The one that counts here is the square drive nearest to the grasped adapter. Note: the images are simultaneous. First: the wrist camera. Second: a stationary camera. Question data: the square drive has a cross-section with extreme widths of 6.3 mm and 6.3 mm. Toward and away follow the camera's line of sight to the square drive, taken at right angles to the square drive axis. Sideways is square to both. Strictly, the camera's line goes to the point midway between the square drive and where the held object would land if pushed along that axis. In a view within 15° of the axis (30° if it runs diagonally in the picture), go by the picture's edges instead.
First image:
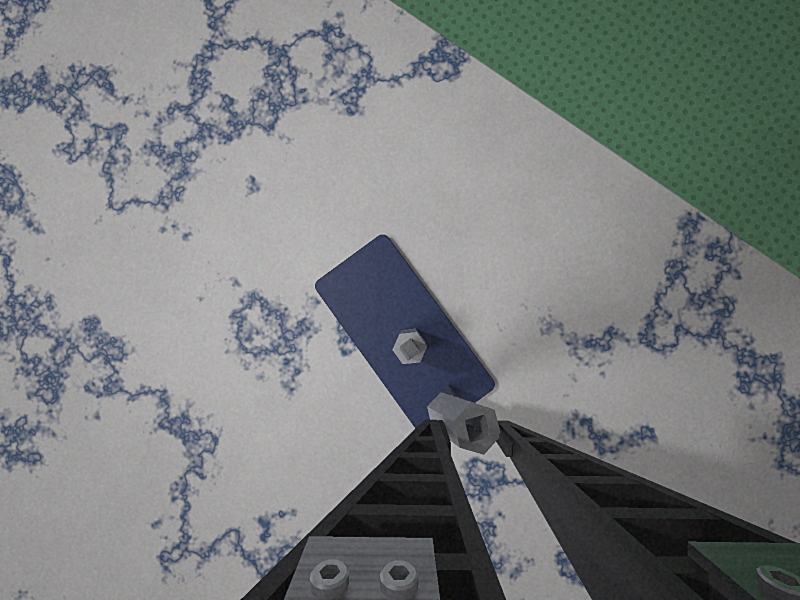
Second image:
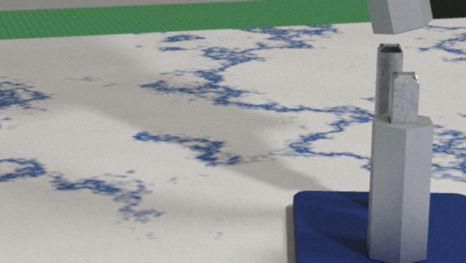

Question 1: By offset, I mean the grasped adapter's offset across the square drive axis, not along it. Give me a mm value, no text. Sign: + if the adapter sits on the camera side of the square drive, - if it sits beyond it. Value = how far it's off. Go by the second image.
6.0
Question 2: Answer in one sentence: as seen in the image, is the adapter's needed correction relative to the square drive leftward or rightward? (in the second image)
Its needed correction is leftward.
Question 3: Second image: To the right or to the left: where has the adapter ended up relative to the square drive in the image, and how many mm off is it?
To the right, 3.1 mm
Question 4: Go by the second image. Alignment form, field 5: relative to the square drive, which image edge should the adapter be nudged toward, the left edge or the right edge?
Left edge
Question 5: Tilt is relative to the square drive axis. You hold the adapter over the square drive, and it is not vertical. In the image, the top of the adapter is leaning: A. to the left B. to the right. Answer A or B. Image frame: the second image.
A
